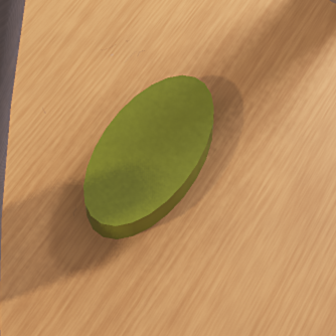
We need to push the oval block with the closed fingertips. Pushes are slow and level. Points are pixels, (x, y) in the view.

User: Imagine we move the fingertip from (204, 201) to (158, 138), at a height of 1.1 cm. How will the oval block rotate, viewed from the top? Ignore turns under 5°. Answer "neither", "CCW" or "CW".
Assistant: CCW
